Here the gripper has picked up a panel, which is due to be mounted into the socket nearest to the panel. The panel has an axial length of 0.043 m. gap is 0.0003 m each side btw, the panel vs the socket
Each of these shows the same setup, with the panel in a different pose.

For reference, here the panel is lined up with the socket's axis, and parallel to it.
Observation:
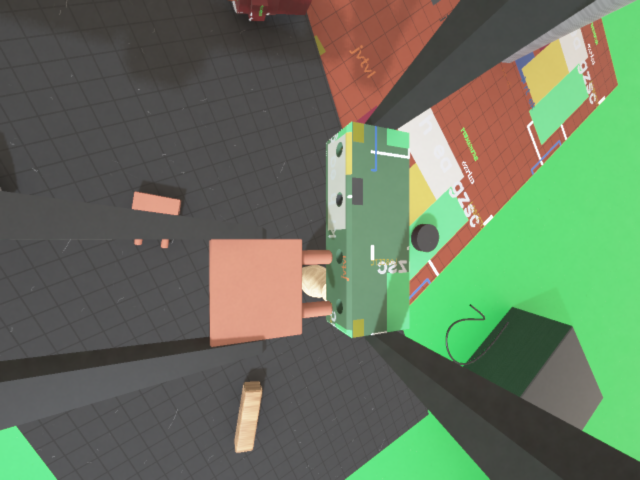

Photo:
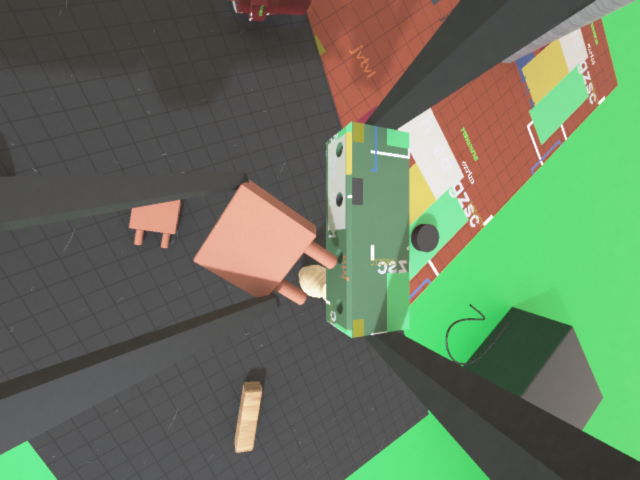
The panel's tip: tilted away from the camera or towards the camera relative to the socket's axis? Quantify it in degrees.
0 degrees
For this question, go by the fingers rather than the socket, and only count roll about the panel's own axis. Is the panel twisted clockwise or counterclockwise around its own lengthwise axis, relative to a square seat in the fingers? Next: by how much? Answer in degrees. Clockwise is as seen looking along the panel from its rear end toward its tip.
23 degrees clockwise
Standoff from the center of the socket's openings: 8 mm

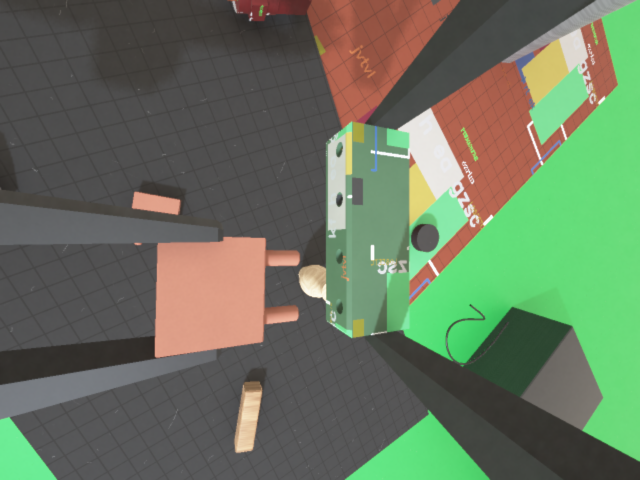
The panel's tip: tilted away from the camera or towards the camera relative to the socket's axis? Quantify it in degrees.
4 degrees away
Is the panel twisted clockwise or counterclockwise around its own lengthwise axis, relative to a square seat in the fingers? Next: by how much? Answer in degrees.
16 degrees counterclockwise
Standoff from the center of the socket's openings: 18 mm

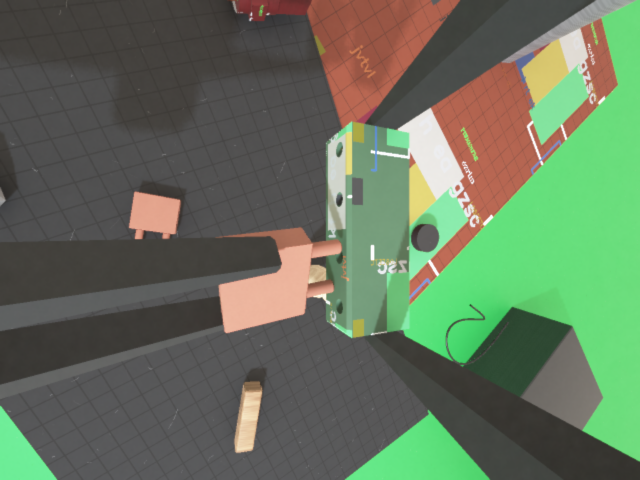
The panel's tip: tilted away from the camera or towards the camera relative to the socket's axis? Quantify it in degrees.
1 degree towards
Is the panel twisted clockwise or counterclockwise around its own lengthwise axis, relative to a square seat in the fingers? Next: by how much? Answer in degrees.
23 degrees counterclockwise
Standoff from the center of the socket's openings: 1 mm

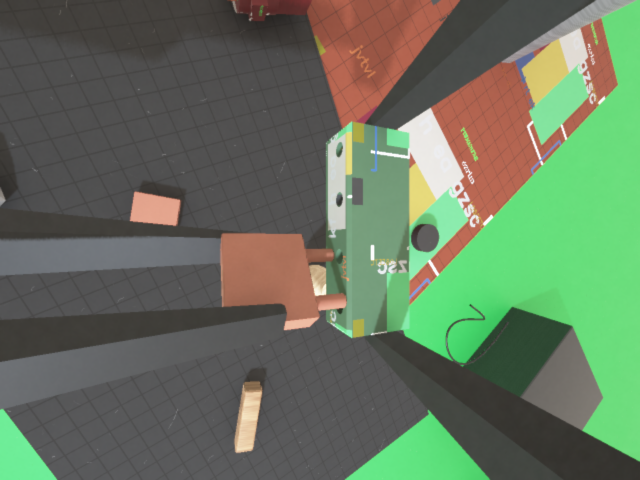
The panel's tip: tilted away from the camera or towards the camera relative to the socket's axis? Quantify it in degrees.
0 degrees
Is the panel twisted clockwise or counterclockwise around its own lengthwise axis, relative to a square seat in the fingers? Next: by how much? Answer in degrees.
24 degrees clockwise
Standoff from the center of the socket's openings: 0 mm

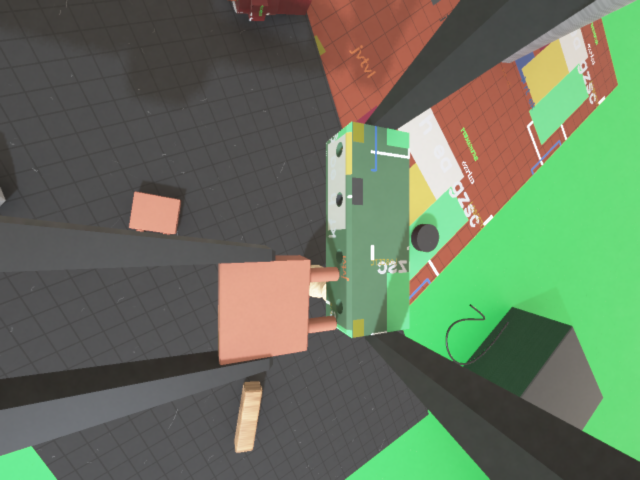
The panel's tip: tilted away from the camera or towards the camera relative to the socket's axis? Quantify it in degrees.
0 degrees
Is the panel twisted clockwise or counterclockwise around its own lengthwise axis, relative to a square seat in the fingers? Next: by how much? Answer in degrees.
0 degrees
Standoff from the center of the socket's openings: 1 mm

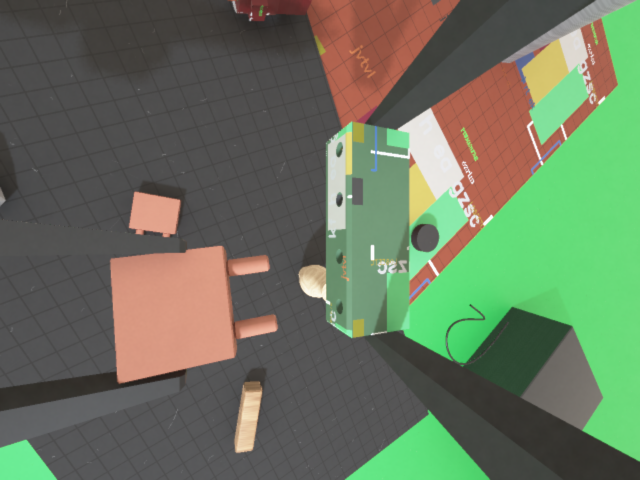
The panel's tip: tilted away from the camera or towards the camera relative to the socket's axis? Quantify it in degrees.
8 degrees towards
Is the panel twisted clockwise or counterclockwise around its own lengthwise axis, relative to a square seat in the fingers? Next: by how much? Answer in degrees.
9 degrees counterclockwise
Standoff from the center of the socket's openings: 28 mm

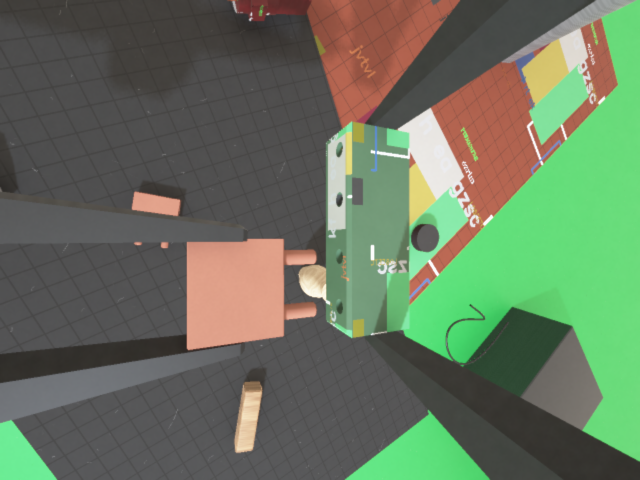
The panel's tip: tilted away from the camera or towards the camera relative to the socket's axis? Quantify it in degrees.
0 degrees
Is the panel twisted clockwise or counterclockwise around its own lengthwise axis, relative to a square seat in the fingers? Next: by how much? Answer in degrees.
10 degrees counterclockwise
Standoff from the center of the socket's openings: 10 mm
